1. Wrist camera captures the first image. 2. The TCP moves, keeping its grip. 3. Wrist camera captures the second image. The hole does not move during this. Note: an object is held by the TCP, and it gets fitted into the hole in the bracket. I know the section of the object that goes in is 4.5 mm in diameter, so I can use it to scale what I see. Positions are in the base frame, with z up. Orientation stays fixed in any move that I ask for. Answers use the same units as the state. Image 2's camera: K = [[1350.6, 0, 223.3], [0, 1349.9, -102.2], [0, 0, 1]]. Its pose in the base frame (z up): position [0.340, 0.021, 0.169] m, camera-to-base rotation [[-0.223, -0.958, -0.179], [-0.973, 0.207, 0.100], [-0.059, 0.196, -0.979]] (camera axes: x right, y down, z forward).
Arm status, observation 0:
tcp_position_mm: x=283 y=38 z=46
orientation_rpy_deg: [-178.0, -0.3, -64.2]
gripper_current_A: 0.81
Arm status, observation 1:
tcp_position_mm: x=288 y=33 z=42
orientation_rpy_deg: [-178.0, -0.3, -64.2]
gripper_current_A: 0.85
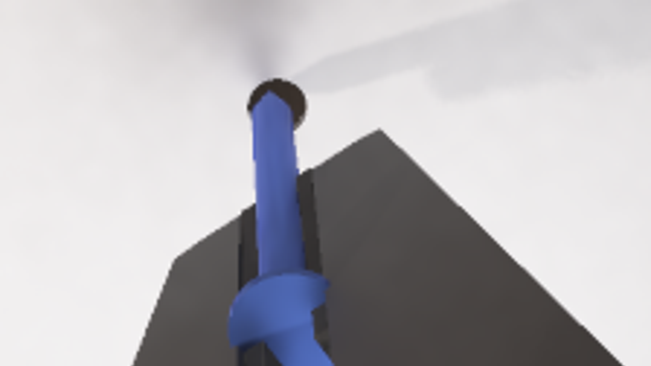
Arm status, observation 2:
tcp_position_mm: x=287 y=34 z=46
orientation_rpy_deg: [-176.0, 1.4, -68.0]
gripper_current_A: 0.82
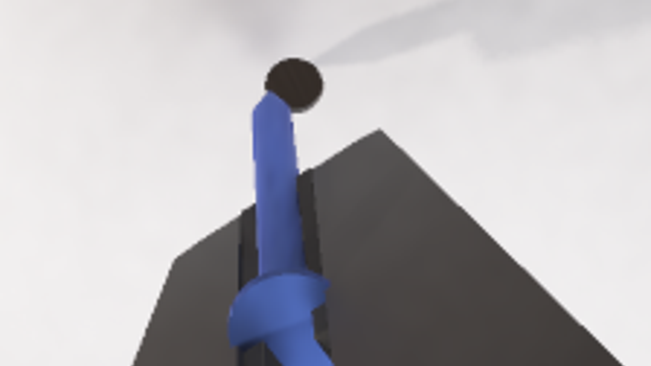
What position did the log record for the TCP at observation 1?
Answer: x=288 y=33 z=42

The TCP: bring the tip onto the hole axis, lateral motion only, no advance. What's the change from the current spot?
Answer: x=-1 y=-3 z=0
